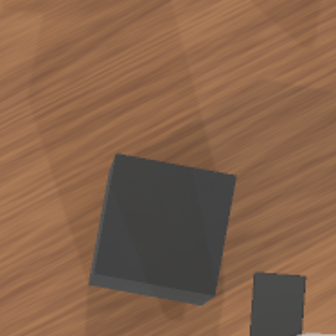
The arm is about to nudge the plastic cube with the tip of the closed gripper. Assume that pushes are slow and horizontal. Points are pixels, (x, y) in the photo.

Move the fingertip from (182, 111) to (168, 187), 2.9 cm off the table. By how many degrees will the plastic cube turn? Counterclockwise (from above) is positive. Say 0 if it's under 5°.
0
